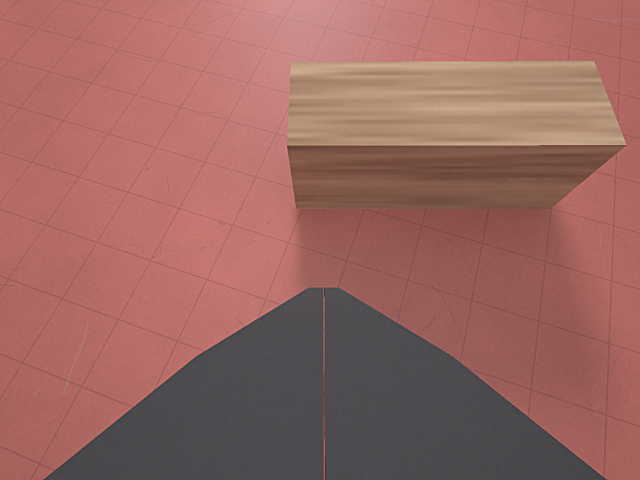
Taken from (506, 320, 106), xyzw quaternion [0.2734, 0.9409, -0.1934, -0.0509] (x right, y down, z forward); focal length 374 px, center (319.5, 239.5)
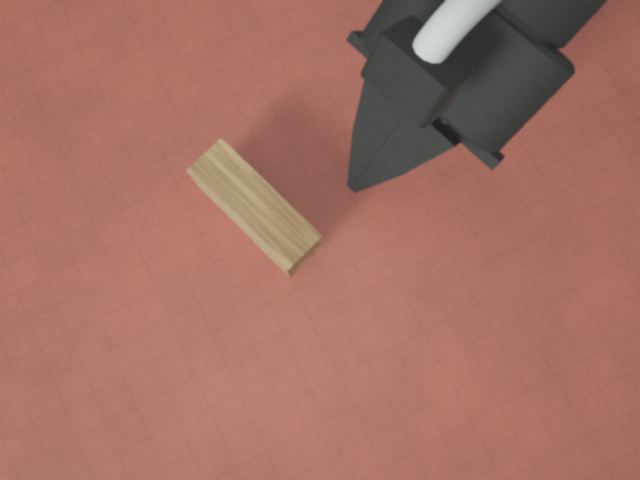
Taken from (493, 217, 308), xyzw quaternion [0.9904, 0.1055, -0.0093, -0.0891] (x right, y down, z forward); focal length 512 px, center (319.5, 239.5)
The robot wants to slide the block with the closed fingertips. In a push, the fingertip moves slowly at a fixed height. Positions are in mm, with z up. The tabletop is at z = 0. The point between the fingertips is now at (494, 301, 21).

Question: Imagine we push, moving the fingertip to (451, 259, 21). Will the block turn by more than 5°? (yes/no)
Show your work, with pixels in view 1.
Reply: The push goes from (323, 294) to (369, 99).
In view 1, it goes mostly up.
The center of mass is at (431, 141). Projected to the push's height, it's at (436, 130).
The push's line passes left of the center of mass.
Pushing up, left of the center of mass, turns it clockwise.
Answer: yes
